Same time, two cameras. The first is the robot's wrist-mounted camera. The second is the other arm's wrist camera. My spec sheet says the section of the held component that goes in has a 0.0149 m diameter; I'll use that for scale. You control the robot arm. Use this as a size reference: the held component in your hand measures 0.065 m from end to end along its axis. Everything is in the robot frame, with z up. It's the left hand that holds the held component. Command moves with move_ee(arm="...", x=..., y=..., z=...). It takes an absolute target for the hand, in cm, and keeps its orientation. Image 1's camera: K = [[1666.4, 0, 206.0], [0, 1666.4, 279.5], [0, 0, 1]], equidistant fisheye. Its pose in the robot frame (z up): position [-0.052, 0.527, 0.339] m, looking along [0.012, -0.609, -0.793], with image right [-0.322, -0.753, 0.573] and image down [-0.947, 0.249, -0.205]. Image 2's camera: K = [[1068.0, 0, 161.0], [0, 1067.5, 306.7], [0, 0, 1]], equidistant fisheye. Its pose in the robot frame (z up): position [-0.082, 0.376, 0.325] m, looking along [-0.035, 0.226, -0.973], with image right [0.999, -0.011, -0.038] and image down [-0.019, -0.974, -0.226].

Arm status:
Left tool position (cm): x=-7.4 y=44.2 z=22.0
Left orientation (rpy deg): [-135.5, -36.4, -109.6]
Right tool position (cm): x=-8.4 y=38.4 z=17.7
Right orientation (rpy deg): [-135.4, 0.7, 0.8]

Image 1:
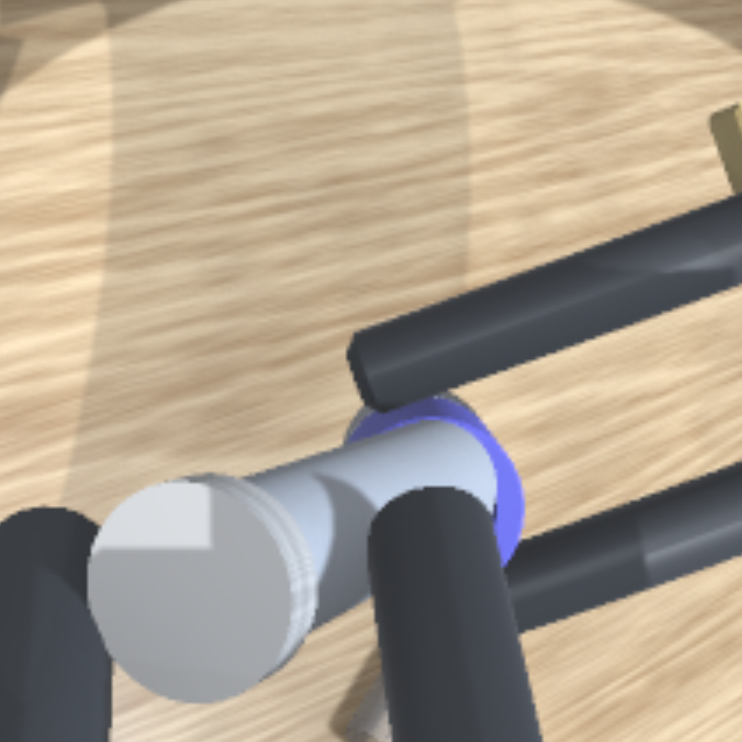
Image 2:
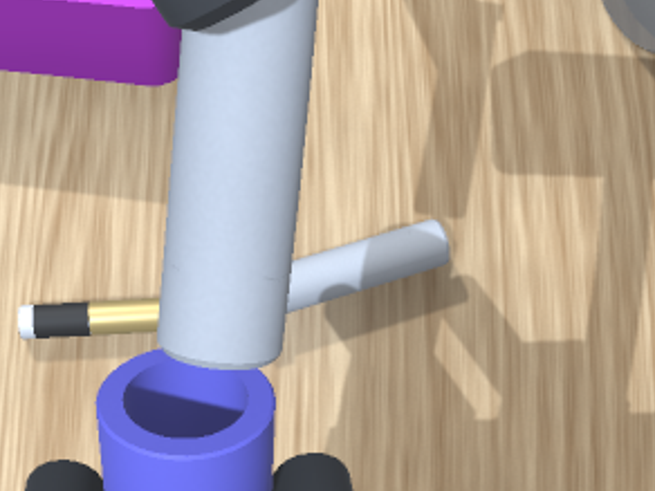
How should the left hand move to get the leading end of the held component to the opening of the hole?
move_ee(arm="left", x=-7.8, y=43.8, z=21.3)

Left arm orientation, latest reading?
[-135.5, -36.4, -109.6]

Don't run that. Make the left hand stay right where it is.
move_ee(arm="left", x=-7.4, y=44.2, z=22.0)
